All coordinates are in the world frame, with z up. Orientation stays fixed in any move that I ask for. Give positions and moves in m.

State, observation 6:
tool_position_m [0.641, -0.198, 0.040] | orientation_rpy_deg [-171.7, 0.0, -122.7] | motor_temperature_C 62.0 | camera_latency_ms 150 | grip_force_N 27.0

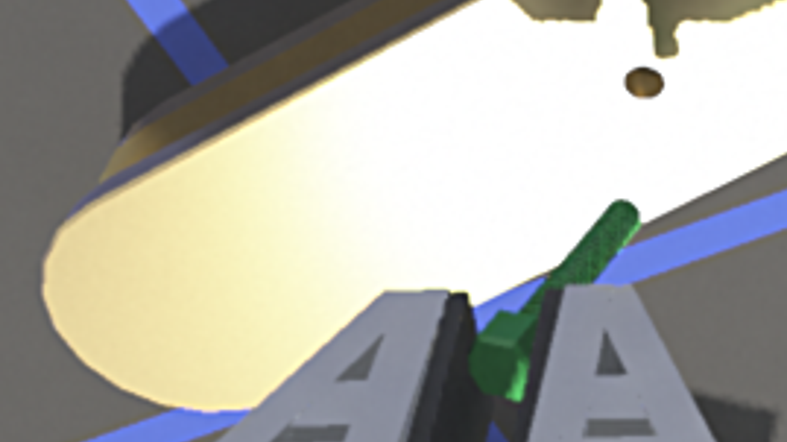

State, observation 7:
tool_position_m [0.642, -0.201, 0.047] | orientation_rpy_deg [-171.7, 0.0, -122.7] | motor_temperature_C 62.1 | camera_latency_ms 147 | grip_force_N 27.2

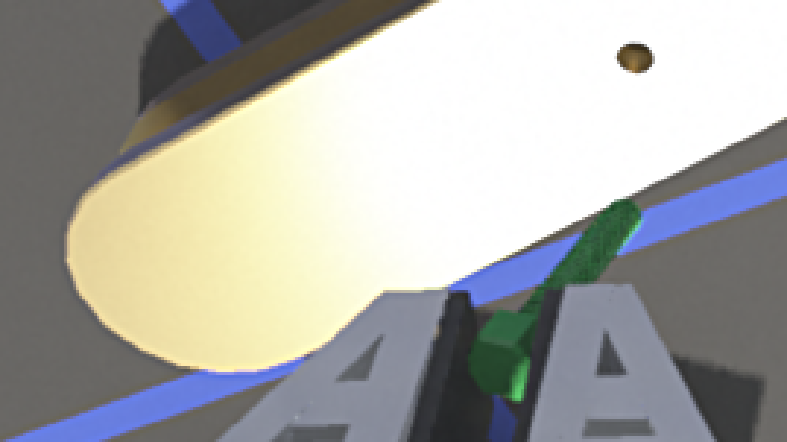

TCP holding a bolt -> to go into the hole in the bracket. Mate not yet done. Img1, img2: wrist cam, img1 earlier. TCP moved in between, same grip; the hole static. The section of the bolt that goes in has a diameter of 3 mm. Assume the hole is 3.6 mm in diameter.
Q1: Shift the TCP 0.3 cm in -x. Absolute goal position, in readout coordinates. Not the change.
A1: [0.639, -0.201, 0.047]
